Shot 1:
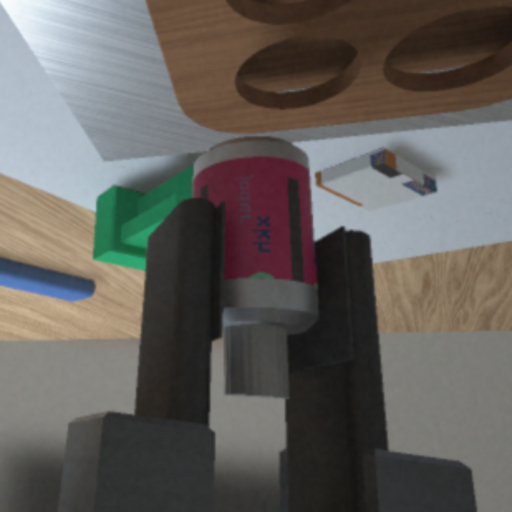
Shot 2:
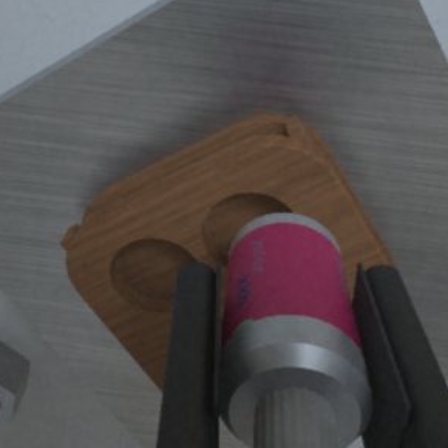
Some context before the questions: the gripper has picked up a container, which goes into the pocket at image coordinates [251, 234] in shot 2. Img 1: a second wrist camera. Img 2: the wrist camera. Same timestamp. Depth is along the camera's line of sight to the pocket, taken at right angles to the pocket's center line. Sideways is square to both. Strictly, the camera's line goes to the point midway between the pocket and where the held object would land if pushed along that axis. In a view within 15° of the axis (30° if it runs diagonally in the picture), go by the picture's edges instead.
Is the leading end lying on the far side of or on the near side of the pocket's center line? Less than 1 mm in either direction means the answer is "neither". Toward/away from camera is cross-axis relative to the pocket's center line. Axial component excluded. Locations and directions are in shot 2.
near side

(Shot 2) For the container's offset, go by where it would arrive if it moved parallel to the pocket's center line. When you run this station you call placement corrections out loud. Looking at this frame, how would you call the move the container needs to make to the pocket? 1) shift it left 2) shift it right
1

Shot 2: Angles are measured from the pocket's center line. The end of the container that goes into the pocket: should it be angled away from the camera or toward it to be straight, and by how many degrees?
Toward the camera, 2°

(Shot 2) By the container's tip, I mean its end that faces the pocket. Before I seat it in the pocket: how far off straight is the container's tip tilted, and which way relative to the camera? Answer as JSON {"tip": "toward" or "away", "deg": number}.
{"tip": "away", "deg": 2}
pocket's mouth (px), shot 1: (295,76)
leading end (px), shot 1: (249,157)
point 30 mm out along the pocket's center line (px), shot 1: (305,215)
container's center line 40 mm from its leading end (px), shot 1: (255,359)
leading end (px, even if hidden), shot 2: (284,254)
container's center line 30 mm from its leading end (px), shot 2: (292,387)
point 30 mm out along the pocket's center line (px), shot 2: (250,341)
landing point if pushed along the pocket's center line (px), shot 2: (280,208)
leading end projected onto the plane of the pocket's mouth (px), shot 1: (247,92)

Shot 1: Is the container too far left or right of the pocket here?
left

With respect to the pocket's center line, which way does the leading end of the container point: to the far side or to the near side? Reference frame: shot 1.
near side

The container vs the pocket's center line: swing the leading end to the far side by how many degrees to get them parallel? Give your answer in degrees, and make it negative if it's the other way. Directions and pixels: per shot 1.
2
